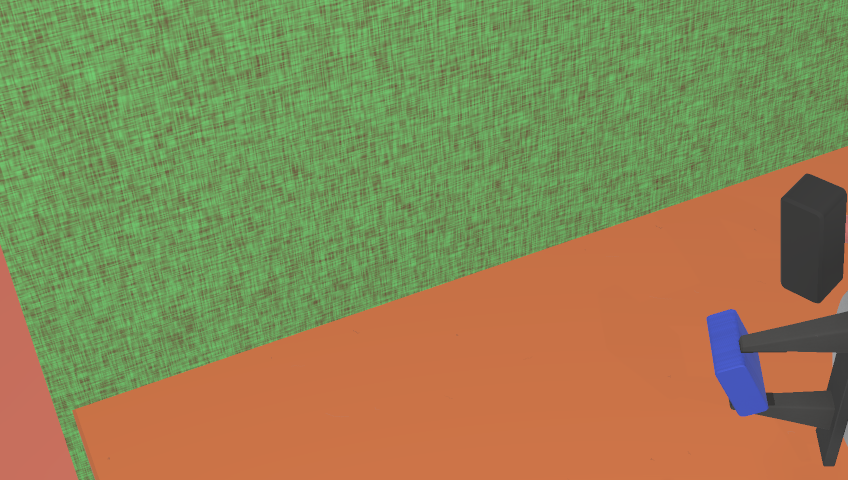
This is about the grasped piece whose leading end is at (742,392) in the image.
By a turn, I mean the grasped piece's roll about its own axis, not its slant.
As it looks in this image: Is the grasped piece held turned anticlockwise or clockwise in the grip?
anticlockwise
